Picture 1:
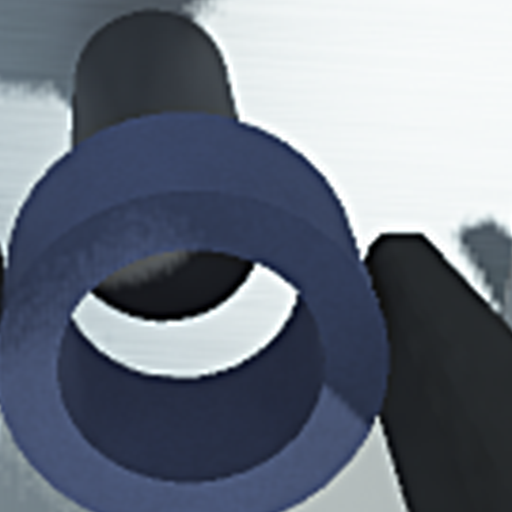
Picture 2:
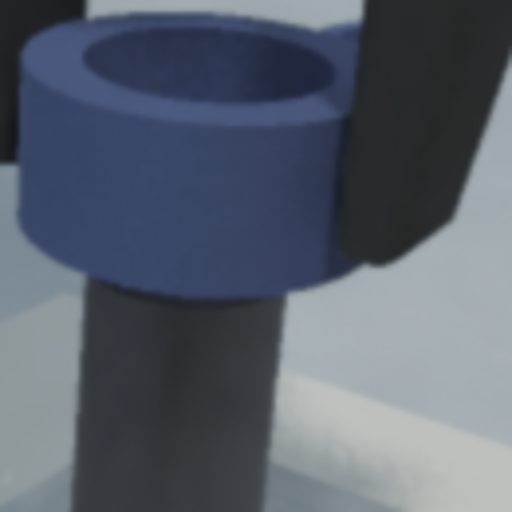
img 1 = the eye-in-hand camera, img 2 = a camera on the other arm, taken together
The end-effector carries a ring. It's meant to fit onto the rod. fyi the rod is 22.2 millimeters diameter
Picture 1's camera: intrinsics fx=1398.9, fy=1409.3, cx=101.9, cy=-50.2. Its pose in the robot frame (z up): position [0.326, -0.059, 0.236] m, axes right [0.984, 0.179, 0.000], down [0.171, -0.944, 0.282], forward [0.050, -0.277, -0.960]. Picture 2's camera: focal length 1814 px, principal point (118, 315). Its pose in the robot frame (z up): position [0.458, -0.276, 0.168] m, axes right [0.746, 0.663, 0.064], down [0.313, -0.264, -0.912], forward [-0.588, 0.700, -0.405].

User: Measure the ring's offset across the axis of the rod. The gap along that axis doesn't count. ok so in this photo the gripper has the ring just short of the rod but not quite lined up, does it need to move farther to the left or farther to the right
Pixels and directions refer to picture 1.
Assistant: farther to the left
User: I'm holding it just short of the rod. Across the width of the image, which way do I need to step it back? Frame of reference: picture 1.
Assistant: To the left.
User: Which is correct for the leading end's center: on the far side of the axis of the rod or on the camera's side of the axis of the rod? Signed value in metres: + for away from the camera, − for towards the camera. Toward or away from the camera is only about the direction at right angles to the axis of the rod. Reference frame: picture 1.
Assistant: 0.0018
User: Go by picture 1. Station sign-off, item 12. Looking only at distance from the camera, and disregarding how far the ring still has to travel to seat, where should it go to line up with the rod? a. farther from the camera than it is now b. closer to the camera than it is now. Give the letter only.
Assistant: b
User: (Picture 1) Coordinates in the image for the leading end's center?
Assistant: (181, 273)
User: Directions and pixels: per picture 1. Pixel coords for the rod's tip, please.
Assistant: (164, 234)
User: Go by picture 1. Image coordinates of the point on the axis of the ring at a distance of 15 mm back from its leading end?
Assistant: (189, 353)
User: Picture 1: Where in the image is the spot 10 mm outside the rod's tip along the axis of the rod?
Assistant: (168, 279)
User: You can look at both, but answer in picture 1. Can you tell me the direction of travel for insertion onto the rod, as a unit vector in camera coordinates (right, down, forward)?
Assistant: [0.00, -0.28, 0.96]
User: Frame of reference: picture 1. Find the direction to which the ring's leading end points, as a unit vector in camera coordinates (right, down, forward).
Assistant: [0.00, -0.30, 0.95]
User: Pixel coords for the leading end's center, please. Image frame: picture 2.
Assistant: (197, 224)
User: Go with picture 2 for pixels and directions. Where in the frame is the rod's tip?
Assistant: (187, 267)
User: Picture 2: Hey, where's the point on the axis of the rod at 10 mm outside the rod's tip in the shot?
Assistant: (194, 180)
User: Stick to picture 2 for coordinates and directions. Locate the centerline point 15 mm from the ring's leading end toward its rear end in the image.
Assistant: (207, 88)
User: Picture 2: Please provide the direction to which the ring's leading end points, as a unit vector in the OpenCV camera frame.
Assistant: [-0.05, 0.90, 0.42]
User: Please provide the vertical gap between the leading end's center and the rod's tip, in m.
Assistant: 0.0059 m
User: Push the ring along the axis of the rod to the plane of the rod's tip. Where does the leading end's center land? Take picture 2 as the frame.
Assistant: (192, 275)
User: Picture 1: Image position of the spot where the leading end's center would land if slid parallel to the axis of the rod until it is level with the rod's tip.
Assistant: (178, 247)
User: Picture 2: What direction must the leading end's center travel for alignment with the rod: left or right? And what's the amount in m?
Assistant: left, 0.0007 m
